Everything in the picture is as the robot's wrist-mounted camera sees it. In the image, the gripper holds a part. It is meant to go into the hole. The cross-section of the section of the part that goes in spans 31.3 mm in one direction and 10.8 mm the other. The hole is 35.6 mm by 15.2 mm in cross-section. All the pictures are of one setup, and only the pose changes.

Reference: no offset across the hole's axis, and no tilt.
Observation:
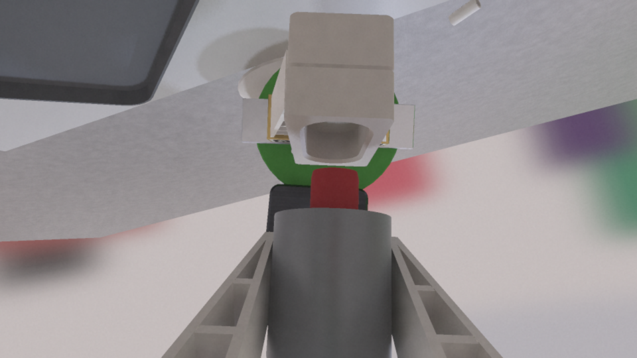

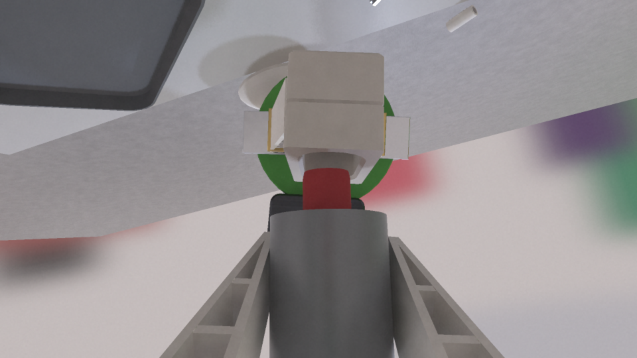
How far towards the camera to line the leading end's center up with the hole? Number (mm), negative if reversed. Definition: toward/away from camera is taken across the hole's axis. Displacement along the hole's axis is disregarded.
-8
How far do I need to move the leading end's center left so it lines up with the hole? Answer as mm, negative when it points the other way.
-1
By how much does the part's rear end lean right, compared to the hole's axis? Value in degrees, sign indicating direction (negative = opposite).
3
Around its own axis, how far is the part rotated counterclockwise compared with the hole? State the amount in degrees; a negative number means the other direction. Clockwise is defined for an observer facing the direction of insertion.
4
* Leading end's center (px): (327, 180)

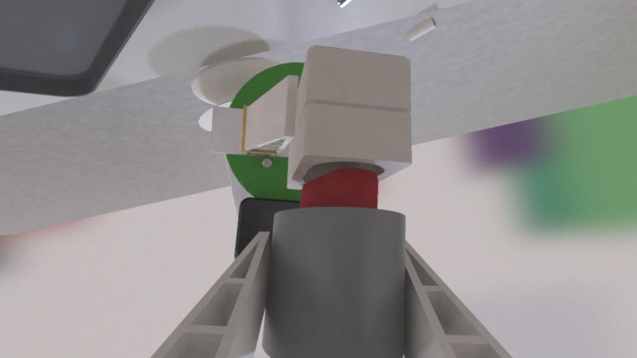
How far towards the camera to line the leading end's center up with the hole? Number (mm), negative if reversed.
0
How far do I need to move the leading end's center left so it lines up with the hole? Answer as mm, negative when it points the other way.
0
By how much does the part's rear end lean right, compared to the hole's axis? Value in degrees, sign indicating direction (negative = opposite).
-2
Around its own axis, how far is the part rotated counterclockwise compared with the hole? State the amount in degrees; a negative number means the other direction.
-13
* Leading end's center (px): (336, 180)

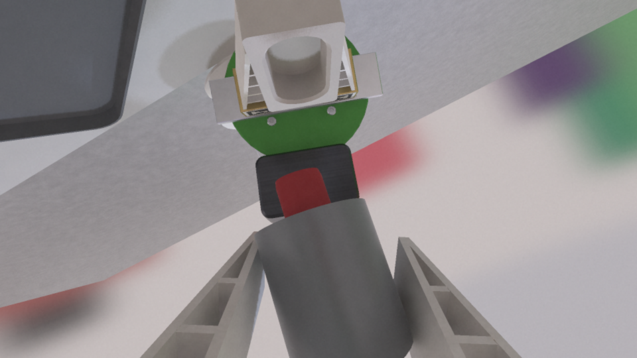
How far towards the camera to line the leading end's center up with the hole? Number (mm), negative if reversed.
0
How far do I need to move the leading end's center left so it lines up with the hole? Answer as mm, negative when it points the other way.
-5
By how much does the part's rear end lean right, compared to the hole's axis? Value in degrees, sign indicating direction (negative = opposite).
8
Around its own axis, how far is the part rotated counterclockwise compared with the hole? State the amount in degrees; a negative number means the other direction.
-1
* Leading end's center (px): (299, 183)

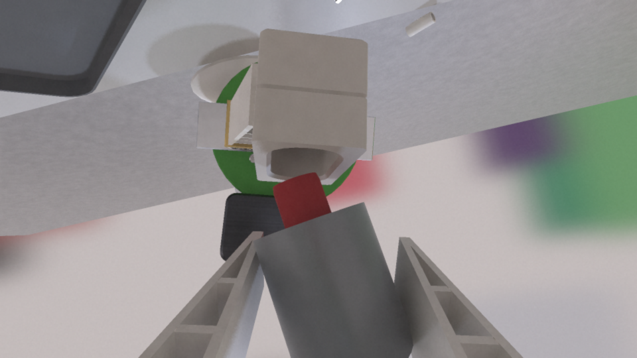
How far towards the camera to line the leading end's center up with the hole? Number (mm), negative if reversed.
1
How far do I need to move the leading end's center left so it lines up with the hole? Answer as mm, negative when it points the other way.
-1
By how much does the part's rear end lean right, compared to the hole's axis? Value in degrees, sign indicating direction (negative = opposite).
22
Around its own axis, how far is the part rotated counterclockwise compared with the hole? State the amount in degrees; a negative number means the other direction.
8
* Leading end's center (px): (296, 185)

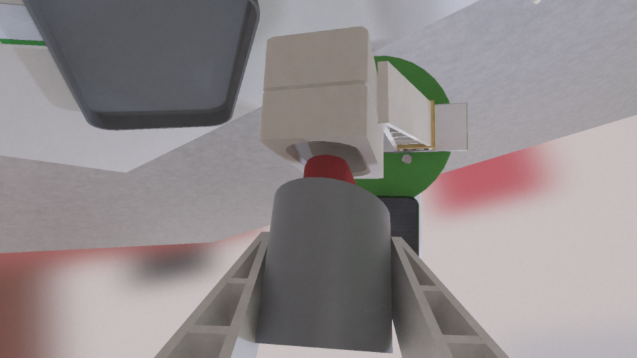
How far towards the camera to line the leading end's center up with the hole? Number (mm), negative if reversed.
6
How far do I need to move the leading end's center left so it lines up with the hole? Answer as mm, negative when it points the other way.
1
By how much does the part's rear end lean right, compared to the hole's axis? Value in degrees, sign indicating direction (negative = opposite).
-1
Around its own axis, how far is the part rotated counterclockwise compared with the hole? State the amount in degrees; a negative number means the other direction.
1
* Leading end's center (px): (335, 181)

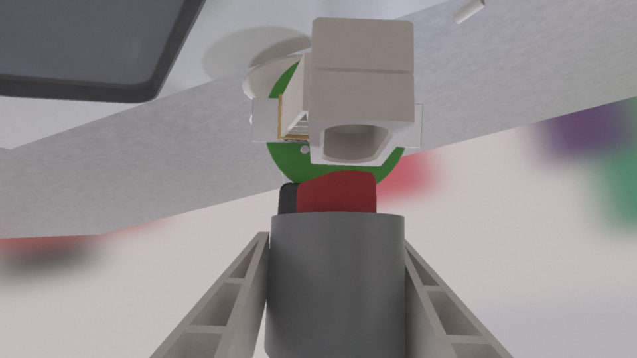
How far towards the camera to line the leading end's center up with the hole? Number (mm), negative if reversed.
-3
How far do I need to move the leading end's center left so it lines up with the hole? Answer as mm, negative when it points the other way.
-5
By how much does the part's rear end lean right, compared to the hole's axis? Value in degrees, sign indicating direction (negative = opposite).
0
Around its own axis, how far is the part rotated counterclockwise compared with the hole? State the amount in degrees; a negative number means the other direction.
-23
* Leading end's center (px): (332, 180)
